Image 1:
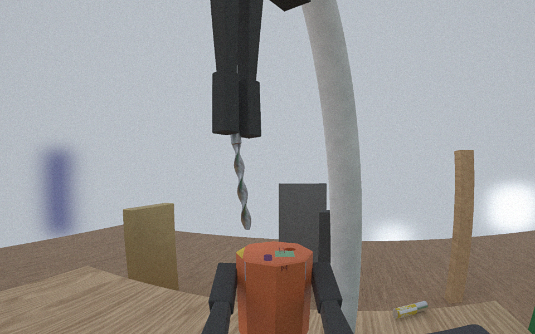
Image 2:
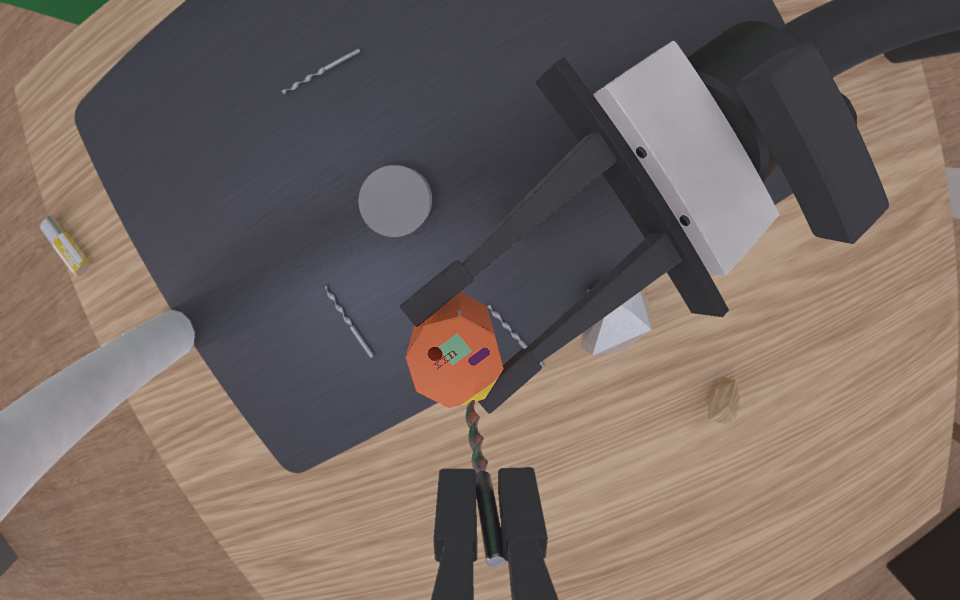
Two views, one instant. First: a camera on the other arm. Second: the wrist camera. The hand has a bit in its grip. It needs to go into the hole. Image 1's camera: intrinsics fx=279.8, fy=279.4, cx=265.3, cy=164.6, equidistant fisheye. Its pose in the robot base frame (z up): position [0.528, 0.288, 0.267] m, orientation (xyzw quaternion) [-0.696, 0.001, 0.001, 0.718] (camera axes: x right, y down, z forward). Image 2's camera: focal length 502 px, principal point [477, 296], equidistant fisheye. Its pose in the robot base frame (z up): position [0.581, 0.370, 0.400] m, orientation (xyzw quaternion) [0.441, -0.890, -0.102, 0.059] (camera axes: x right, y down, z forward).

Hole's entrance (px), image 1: [289, 249]
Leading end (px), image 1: [247, 229]
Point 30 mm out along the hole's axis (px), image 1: [290, 186]
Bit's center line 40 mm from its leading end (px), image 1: [236, 143]
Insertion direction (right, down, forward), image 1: [0.00, 1.00, 0.01]
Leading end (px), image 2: [470, 405]
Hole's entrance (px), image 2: [435, 354]
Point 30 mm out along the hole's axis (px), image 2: [431, 385]
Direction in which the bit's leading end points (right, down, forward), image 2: [-0.09, -0.32, 0.94]
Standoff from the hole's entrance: 1.0 cm
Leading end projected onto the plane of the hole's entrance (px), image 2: [469, 394]
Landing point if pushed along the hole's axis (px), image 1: [247, 249]
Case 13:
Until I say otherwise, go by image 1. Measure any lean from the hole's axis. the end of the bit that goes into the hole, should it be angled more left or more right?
left
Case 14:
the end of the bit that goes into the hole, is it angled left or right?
right
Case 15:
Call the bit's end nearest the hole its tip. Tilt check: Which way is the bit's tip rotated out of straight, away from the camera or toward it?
The tip is rotated 2° toward the camera.
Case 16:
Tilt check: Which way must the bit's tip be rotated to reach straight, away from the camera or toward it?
The tip must be rotated 2° away from the camera.
